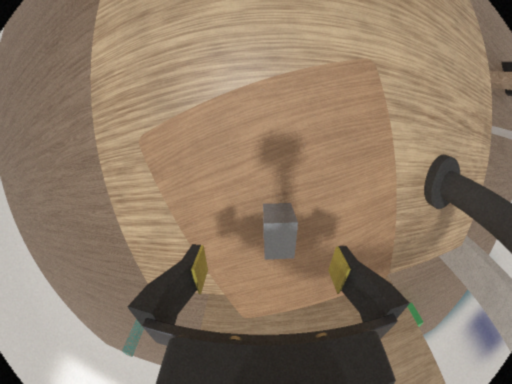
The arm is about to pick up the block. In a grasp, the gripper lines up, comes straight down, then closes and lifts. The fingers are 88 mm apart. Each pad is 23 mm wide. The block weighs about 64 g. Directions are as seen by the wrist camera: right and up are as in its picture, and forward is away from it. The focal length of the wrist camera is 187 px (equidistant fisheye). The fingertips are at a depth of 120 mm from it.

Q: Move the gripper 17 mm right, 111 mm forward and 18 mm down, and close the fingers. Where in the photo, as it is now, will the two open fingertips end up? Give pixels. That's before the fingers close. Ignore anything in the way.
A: (242, 241) and (310, 241)

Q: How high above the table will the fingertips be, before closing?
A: 10 mm

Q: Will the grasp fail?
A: No.
